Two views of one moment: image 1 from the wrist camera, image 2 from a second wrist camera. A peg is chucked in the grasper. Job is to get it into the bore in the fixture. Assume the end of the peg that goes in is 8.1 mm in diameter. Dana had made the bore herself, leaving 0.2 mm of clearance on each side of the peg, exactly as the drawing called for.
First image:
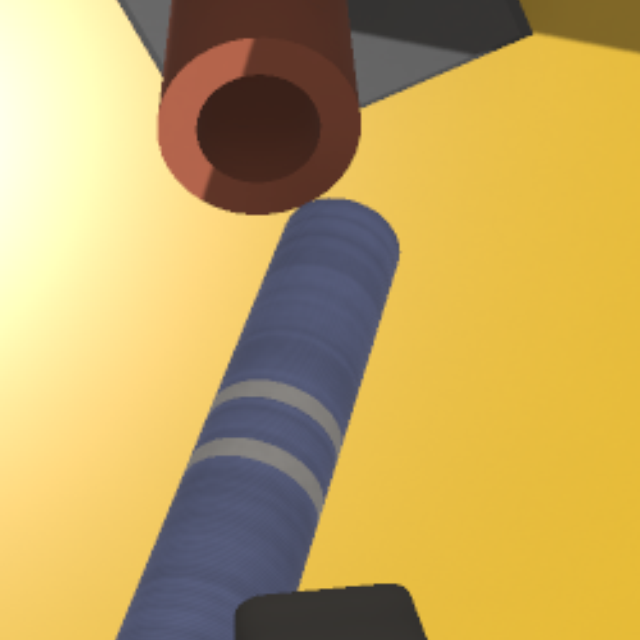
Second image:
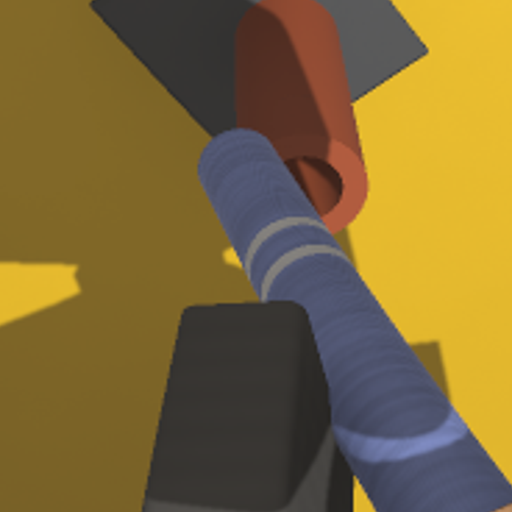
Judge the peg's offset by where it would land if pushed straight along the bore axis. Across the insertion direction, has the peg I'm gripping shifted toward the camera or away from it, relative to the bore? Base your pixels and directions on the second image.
It has shifted toward the camera.
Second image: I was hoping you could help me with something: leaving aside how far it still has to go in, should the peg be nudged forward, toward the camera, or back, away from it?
back
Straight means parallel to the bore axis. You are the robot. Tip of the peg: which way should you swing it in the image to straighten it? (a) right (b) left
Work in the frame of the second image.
a
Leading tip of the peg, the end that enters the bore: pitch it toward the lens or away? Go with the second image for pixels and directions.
Toward the lens
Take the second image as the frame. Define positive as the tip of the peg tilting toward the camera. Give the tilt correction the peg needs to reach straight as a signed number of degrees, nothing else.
7
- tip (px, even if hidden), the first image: (342, 241)
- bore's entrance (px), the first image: (258, 130)
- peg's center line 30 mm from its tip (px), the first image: (221, 577)
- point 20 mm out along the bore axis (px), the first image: (258, 304)
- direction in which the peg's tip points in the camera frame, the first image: [0.35, -0.63, 0.69]
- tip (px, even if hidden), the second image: (236, 163)
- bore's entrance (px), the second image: (303, 189)
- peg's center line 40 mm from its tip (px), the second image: (385, 411)
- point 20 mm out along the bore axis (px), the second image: (320, 317)
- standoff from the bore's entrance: 3.3 mm
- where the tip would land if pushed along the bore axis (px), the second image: (235, 145)
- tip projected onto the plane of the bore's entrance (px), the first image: (339, 215)
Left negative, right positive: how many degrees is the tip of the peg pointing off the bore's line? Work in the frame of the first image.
15°
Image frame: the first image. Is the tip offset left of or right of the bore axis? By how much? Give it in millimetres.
right, 5.4 mm
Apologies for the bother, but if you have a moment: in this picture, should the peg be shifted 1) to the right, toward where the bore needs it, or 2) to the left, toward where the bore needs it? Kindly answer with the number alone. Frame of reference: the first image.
2
